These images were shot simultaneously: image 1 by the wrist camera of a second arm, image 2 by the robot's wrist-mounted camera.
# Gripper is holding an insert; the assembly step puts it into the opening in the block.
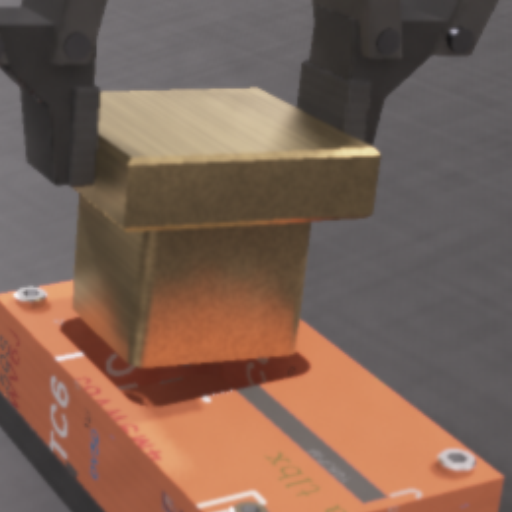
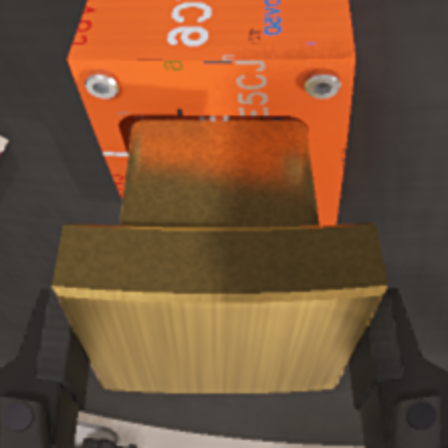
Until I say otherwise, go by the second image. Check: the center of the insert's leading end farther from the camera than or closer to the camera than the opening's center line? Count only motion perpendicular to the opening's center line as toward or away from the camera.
closer
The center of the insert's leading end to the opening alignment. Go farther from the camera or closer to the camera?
farther
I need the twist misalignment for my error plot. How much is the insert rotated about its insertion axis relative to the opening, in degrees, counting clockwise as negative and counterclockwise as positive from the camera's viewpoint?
-5°
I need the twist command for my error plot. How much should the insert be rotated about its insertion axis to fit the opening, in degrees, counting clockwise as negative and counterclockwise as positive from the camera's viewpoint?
5°
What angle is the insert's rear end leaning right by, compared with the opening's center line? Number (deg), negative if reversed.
4
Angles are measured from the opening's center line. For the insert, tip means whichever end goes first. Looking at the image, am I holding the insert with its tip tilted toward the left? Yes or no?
Yes
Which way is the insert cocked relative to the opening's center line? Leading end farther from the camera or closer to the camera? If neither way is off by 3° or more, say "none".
farther
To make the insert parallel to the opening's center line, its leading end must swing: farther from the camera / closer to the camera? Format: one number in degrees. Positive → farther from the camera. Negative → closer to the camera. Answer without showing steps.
-5
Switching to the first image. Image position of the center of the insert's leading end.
[181, 328]
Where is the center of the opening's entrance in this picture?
[182, 346]
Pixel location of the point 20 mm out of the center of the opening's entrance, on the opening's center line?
[188, 248]
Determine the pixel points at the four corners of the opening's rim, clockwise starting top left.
[50, 322], [220, 289], [321, 371], [139, 411]
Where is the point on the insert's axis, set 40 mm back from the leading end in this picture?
[200, 119]
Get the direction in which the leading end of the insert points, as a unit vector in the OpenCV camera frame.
[-0.06, 0.92, 0.38]
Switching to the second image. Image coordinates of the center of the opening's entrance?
[217, 169]
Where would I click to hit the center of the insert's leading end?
[218, 174]
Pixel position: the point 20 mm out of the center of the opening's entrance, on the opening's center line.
[210, 253]
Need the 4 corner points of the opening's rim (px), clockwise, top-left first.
[113, 113], [308, 114], [305, 211], [147, 208]
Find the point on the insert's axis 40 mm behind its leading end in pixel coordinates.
[219, 356]
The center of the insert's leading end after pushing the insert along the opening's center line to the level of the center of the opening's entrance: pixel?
[219, 164]
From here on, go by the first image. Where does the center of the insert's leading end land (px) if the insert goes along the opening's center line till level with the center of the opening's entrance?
[180, 340]
